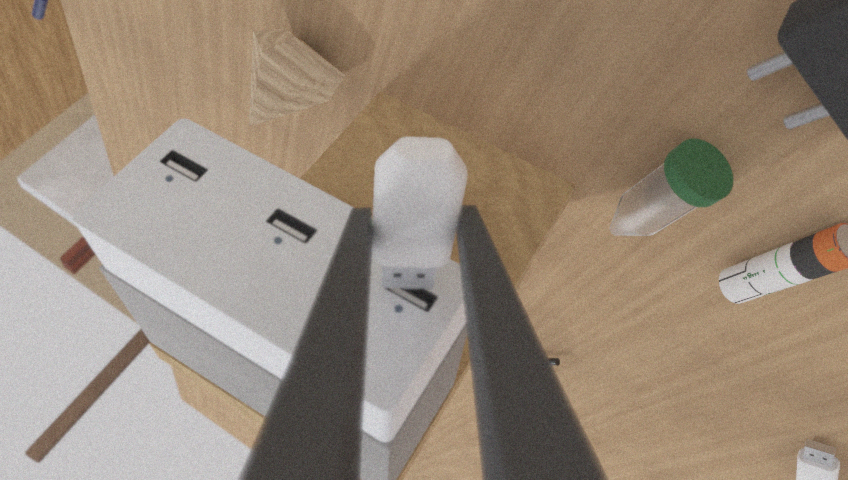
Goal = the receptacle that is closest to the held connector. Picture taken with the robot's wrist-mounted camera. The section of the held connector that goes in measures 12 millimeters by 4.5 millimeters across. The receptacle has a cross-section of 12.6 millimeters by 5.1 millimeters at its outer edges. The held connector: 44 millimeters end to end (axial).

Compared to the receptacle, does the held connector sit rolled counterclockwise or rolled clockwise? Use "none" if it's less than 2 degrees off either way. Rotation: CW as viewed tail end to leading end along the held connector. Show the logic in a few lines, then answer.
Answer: Across its leading end, its midline runs from (381, 280) to (432, 281)
Matched to the receptacle, that would run from (385, 268) to (429, 292)
So it's rolled about 32° counterclockwise
Final answer: Counterclockwise

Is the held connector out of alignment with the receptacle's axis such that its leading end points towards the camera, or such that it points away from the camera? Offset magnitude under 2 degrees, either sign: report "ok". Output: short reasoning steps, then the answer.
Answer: If it were straight, the held connector would be seen about 29° from end-on
It's seen about 33° from end-on
Its tail end leans 33 - 29 = 4° away from the camera, so its leading end points towards the camera
Final answer: Towards

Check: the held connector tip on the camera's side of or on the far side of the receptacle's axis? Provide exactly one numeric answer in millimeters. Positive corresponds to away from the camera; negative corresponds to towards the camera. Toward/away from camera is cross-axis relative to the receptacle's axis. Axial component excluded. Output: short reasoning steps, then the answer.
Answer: Leading end at (407, 280), receptacle at (410, 292)
Gap along the axis ≈ 2.8 mm
Pushed straight in, it lands at (406, 286)
Its miss has a component of 5.3 px away from the camera
Scale that way ≈ 3.69 px/mm
Offset = 5.3 / 3.69 = 1.4 mm
Final answer: +1.4

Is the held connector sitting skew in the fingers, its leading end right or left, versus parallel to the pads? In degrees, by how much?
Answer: Left, 5 degrees

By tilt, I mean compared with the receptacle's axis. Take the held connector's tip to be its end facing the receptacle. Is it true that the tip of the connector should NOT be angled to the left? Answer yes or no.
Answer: yes

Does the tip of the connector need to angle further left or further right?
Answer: Further right

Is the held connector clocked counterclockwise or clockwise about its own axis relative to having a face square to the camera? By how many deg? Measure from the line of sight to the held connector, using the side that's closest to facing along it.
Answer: Counterclockwise, 7 degrees

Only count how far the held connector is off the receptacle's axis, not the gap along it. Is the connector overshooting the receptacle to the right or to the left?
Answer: left

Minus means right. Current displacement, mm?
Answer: 1.0 mm

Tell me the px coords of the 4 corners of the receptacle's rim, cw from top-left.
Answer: (393, 271), (439, 296), (428, 313), (382, 287)

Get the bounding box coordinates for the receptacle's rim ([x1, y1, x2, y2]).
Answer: [382, 271, 439, 313]

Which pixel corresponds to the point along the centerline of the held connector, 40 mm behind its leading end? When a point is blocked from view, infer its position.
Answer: (422, 165)

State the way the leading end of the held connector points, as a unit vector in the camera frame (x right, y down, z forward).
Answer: [-0.09, 0.59, 0.80]
